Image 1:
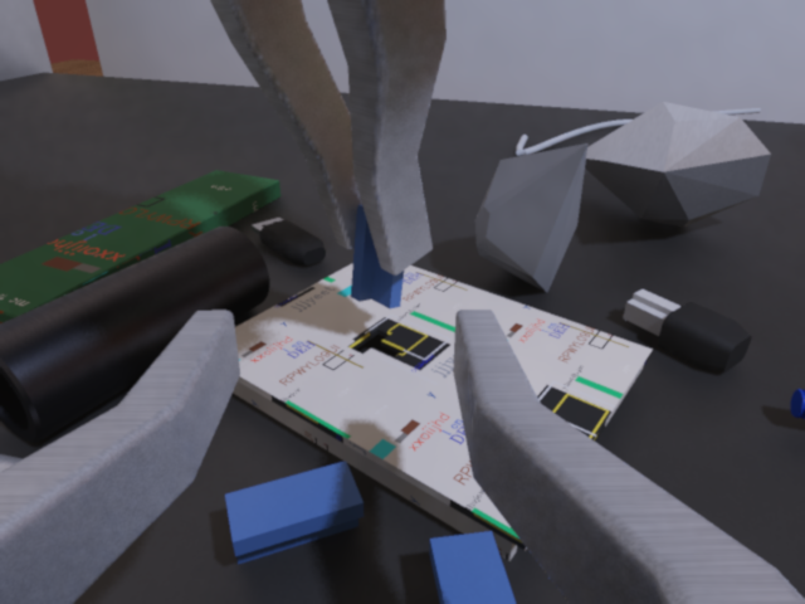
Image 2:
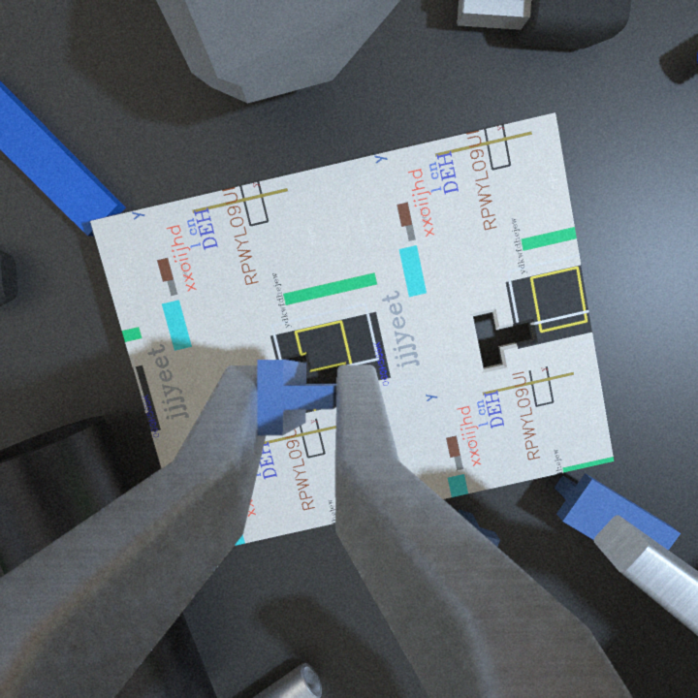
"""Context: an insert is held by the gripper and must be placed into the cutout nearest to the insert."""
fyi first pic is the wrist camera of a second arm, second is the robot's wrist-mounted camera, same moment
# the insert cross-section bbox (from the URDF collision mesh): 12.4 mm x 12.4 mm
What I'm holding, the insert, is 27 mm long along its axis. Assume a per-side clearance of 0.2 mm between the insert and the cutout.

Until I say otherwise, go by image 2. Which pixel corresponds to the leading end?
[315, 393]
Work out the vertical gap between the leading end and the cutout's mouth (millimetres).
15.0
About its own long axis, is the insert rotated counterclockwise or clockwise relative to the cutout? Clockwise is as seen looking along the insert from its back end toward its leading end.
Clockwise
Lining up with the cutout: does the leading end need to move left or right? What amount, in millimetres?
0.0 mm
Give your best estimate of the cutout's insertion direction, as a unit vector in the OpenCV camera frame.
[-0.02, -0.14, 0.99]
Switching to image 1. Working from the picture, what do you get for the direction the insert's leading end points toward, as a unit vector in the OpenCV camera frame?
[-0.10, 0.94, 0.34]
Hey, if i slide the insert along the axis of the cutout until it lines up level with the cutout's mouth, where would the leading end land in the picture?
[381, 344]
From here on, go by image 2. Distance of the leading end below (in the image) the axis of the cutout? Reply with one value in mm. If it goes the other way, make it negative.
-0.1
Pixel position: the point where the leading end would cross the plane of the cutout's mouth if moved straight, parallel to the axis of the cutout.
[318, 379]
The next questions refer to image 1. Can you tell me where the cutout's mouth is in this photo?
[381, 344]
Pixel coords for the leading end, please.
[380, 300]
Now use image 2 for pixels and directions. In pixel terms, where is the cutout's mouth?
[318, 379]
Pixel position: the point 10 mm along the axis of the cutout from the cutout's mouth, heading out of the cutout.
[316, 388]
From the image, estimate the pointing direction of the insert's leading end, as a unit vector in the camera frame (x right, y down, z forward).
[0.06, 0.04, 1.00]
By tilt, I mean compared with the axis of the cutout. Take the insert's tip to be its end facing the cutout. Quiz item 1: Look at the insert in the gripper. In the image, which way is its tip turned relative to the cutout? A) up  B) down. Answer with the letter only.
B
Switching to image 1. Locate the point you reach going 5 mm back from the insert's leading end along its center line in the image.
[382, 284]
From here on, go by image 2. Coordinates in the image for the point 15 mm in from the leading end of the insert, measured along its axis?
[304, 395]
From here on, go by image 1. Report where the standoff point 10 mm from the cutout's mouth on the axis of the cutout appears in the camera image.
[380, 315]
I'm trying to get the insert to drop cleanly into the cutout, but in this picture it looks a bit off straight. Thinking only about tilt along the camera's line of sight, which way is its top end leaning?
Away from the camera
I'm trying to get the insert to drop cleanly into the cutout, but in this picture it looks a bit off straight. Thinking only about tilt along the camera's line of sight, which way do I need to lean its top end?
Toward the camera
